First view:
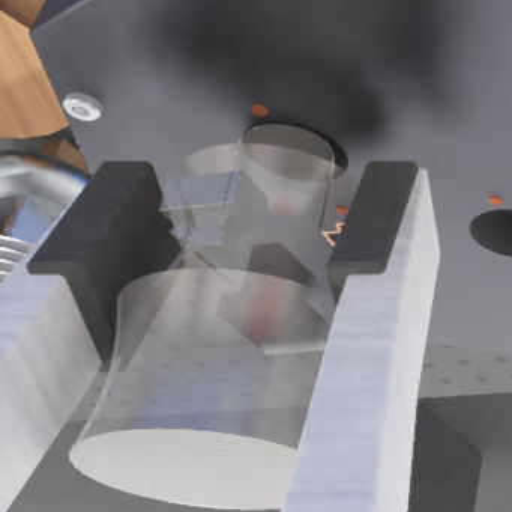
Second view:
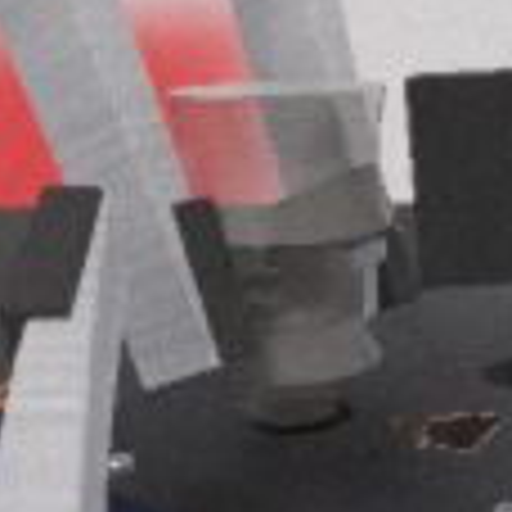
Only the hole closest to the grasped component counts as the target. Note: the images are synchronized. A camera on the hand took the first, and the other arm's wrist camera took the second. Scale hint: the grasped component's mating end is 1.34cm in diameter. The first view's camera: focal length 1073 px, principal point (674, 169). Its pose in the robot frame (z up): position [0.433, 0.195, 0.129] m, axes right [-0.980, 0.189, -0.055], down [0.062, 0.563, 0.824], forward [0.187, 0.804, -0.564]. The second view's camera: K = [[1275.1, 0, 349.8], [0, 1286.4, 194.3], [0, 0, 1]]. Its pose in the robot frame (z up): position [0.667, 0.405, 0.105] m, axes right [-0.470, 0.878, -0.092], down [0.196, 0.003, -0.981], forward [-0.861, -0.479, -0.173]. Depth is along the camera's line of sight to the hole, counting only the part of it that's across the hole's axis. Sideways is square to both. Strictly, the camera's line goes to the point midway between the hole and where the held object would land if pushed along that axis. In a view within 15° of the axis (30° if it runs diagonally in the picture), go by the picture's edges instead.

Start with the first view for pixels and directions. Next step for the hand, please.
Tilt the grasped component's tail end 3 degrees to the left, pivoting on its tip. Shift the grasped component 1.1 mm to the right and 1.2 mm away from the viewer. Then slide it straight in.
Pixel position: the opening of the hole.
(295, 152)
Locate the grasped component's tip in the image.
(288, 149)
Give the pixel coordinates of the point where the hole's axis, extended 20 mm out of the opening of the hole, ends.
(258, 273)
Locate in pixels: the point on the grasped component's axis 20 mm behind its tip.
(259, 273)
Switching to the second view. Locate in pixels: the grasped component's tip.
(292, 411)
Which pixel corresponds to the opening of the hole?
(302, 415)
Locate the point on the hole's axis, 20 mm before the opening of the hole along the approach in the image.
(289, 281)
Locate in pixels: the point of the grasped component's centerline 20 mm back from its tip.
(286, 276)
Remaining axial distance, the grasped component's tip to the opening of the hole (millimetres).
0.5 mm
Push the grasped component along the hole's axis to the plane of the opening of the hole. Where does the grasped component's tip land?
(292, 414)
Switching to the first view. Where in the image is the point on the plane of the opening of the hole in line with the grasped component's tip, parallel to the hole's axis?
(289, 146)
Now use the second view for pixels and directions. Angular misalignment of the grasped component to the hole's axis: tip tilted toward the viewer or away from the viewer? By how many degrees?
1 degree toward
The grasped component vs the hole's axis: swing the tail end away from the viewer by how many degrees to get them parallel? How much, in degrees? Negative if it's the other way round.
-1
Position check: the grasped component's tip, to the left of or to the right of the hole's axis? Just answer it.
Left
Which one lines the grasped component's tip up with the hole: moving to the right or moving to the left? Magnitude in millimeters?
1.4 mm right
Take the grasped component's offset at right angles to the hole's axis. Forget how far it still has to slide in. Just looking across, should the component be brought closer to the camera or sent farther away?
closer
